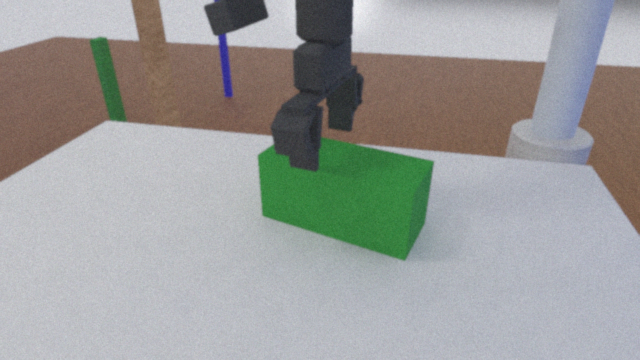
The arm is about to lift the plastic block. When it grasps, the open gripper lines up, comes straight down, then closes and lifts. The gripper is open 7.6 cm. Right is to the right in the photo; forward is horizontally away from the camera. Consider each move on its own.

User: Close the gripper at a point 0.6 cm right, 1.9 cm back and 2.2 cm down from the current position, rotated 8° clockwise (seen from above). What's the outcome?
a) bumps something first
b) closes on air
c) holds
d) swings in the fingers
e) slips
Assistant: a

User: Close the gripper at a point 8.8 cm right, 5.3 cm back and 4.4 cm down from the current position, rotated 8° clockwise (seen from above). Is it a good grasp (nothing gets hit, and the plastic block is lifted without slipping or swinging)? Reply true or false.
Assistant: false

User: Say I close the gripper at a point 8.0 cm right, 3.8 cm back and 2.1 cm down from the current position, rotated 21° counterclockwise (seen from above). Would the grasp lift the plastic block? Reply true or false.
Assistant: false
